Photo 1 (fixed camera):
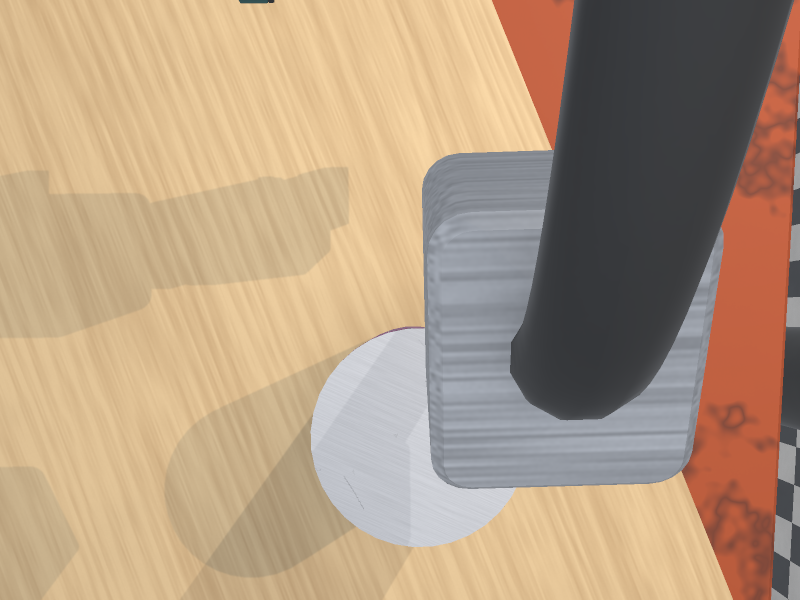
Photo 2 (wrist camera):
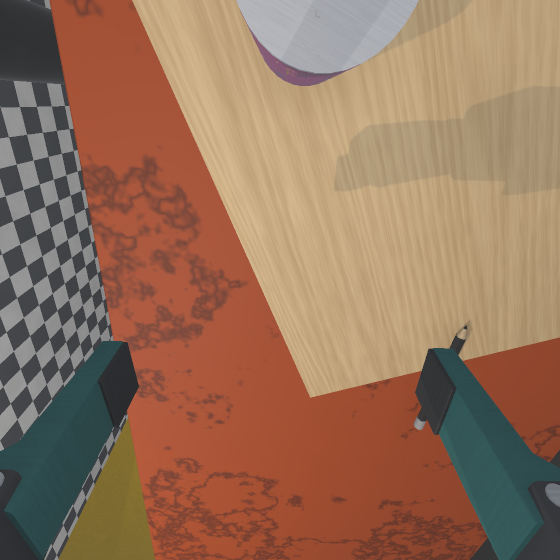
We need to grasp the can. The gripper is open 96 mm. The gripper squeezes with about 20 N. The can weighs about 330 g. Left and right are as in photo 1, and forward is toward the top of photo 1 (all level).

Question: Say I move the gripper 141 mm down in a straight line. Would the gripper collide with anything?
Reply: Yes
